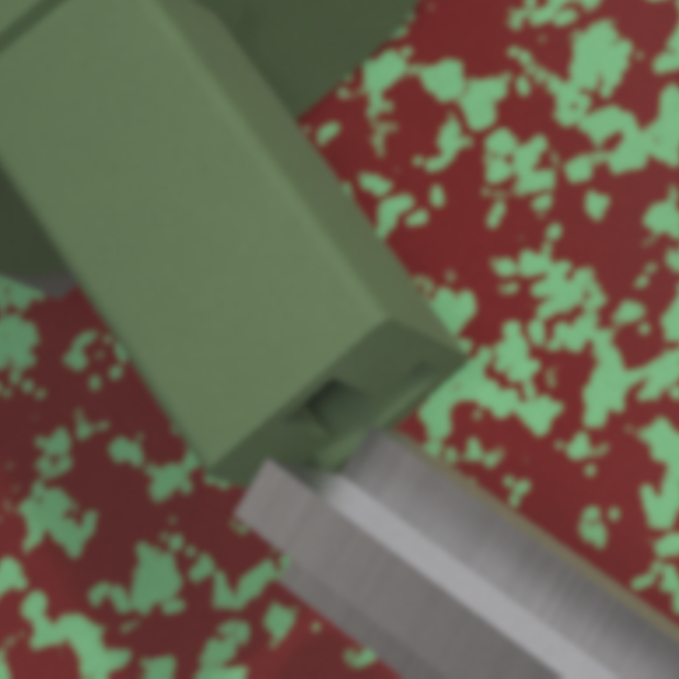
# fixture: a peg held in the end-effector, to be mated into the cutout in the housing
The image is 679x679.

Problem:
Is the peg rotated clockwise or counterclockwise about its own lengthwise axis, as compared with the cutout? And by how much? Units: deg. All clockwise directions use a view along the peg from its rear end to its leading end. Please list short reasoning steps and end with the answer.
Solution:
Across its leading end, its midline runs from (259, 577) to (352, 419)
Matched to the cutout, that would run from (252, 575) to (358, 422)
So it's rolled about 7° counterclockwise
Answer: counterclockwise, 7°
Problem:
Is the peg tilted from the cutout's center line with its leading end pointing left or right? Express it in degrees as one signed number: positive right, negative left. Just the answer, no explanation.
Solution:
-14
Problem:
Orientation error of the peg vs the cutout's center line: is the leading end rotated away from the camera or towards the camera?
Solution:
away
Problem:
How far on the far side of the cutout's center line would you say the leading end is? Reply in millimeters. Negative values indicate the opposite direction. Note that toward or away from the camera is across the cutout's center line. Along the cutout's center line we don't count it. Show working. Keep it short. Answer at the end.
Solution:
Leading end at (306, 498), cutout at (344, 414)
Gap along the axis ≈ 4.4 mm
Pushed straight in, it lands at (270, 446)
Its miss has a component of 16.4 px towards the camera
Scale that way ≈ 5.99 px/mm
Offset = 16.4 / 5.99 = 2.7 mm
Answer: -2.7
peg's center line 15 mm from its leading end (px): (466, 617)
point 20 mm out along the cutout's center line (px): (512, 651)
